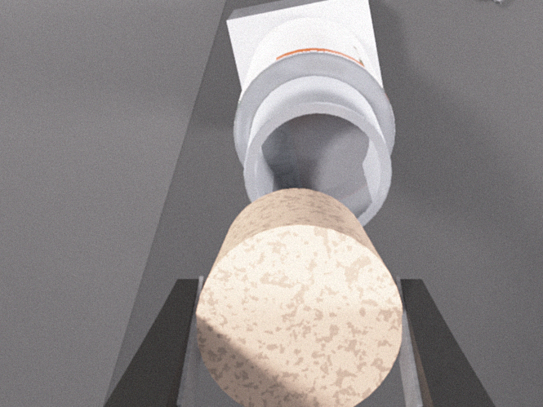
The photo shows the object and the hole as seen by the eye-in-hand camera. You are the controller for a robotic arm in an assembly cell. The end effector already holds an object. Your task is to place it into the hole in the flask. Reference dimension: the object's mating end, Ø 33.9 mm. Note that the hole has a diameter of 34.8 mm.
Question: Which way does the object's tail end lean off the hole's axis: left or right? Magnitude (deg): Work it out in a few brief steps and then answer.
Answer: Leading end at [296, 260]
30 mm back along its center line: [299, 319]
If it were straight, that would be at [295, 337]
The difference has a component of 4.4 px right
At about 5.66 px/mm, that's 4.4 / 5.66 = 0.8 mm
Its tail end leans asin(0.8 / 30) = 2° that way, so its leading end points left
Final answer: right, 2°
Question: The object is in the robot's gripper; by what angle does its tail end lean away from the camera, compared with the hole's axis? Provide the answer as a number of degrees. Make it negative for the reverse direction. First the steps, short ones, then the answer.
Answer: Leading end at [296, 260]
30 mm back along its center line: [299, 319]
If it were straight, that would be at [295, 337]
The difference has a component of 17.1 px closer to the camera
At about 5.03 px/mm, that's 17.1 / 5.03 = 3.4 mm
Its tail end leans asin(3.4 / 30) = 7° that way, so its leading end points farther from the camera
Final answer: -7
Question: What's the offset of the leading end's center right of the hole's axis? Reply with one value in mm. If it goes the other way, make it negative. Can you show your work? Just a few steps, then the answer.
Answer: Leading end at [296, 260], hole at [317, 173]
Gap along the axis ≈ 45.0 mm
Pushed straight in, it lands at [296, 185]
Its miss has a component of 21.8 px left
Scale that way ≈ 3.62 px/mm
Offset = 21.8 / 3.62 = 6.0 mm
Final answer: -6.0
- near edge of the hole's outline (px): [315, 113]
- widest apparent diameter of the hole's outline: 126 px
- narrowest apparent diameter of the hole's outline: 118 px
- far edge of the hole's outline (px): [319, 231]
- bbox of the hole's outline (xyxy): [254, 113, 380, 231]
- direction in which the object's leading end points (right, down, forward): [-0.02, -0.15, 0.99]
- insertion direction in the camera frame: [0.00, -0.26, 0.97]
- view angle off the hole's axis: 20°
